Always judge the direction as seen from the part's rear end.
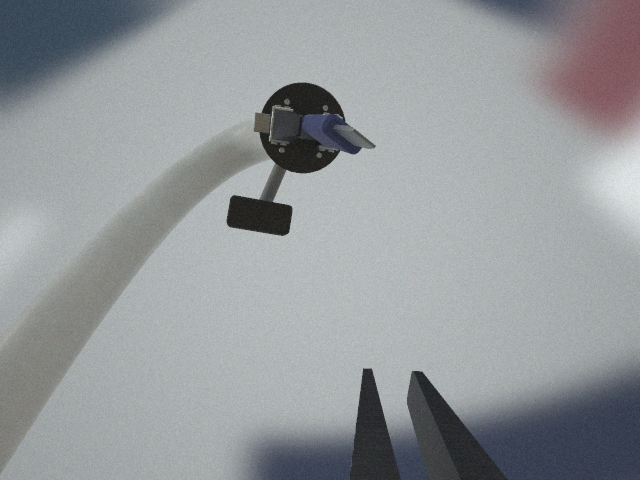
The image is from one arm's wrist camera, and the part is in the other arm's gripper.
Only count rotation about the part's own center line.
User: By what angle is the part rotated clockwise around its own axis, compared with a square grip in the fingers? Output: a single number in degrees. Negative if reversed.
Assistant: -28
